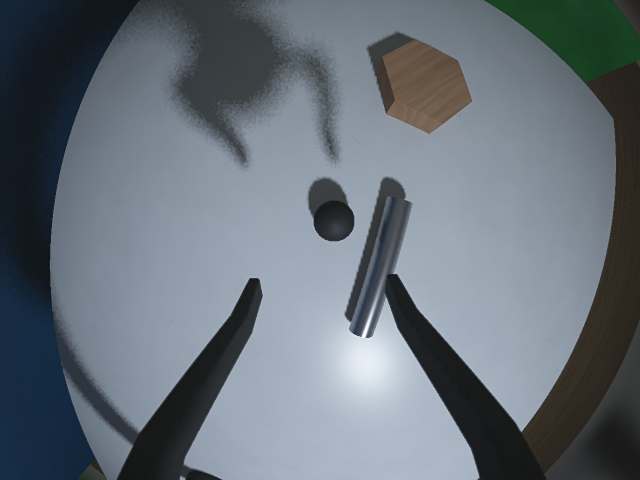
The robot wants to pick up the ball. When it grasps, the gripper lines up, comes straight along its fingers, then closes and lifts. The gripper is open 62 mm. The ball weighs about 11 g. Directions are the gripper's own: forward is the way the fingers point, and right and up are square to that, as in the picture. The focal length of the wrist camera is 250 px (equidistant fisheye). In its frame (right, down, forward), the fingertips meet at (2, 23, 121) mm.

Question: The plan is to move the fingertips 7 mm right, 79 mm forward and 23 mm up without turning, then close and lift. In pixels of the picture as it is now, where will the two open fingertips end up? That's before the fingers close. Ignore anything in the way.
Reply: (287, 198) and (371, 195)

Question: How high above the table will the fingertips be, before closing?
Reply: 26 mm

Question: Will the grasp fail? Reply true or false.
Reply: true

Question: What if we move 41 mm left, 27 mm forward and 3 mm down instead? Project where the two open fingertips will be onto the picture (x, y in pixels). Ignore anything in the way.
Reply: (208, 266) and (305, 264)

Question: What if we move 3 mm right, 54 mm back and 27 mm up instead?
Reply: (221, 326) and (449, 317)

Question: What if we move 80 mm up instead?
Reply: (238, 115) and (397, 110)

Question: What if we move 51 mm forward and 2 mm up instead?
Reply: (275, 239) and (368, 236)

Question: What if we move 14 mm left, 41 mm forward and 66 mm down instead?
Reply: (267, 323) and (346, 322)

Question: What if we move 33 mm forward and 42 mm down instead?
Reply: (279, 307) and (368, 305)

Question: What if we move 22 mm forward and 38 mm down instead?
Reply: (276, 313) and (371, 310)

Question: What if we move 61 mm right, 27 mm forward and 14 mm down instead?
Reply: (372, 276) and (459, 270)
